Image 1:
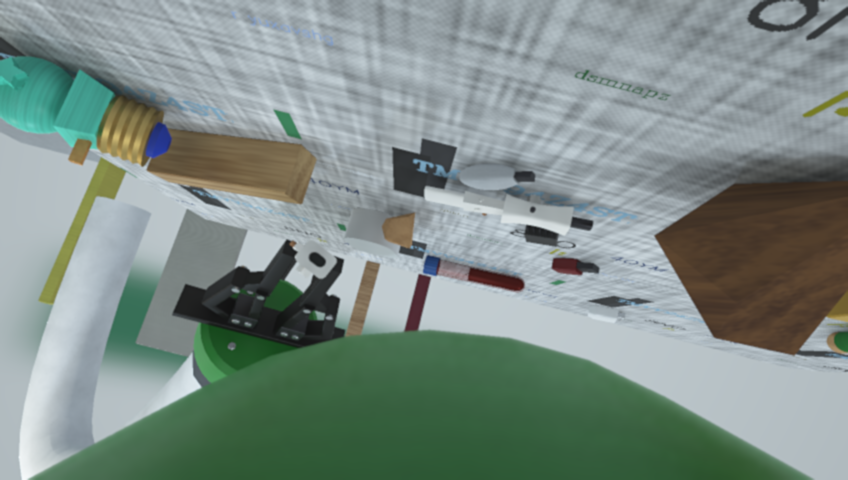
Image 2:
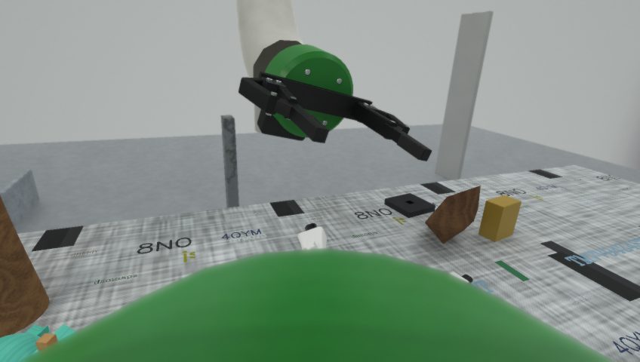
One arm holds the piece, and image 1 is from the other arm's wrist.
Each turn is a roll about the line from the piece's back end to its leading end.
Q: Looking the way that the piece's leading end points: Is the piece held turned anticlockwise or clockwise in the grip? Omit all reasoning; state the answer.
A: Anticlockwise
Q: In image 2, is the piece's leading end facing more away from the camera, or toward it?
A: Away
